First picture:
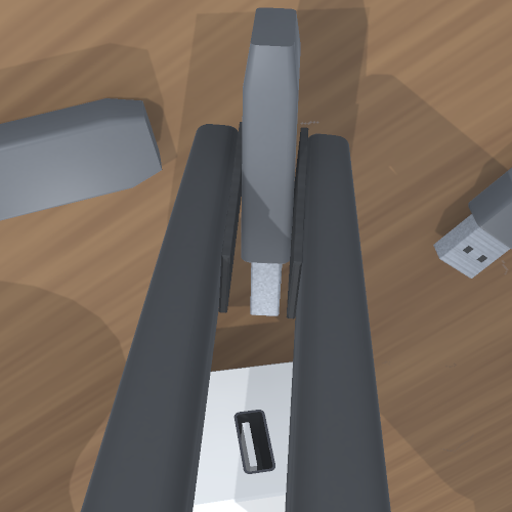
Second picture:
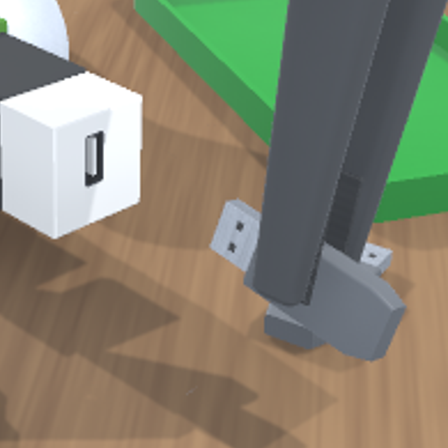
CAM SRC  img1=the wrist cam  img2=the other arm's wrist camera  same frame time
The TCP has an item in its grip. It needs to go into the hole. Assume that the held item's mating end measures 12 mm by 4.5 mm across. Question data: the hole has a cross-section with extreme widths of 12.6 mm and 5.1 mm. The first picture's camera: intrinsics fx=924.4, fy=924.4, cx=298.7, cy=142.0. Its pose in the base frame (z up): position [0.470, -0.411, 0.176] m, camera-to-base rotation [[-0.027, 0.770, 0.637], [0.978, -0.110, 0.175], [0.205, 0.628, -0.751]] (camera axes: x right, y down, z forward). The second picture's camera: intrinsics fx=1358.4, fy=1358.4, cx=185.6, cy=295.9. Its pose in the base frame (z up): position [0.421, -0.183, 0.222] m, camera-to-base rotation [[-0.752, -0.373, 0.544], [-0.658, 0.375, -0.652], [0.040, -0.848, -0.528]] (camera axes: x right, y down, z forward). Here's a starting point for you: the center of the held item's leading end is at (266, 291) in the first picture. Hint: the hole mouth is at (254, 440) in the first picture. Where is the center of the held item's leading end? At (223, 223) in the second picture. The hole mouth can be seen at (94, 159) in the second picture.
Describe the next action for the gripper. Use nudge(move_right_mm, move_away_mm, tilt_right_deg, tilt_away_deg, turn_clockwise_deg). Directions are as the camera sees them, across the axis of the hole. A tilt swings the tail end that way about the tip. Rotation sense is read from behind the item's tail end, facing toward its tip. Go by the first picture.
nudge(0.2, 0.0, 3, -8, -14)
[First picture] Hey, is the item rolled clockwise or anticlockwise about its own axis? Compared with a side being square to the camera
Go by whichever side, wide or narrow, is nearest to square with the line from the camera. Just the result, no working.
clockwise
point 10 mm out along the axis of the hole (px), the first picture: (257, 409)
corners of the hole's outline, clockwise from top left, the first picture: (236, 414), (261, 411), (273, 468), (246, 472)
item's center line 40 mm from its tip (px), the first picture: (272, 72)
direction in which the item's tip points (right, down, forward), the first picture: [-0.04, 0.86, 0.51]
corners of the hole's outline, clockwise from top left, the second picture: (86, 138), (102, 132), (101, 179), (86, 185)
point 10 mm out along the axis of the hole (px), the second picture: (122, 173)
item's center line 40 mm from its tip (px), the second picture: (362, 316)
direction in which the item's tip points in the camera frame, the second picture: [-0.71, -0.51, 0.49]
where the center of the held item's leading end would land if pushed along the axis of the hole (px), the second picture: (94, 159)
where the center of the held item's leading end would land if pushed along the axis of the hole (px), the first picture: (253, 440)
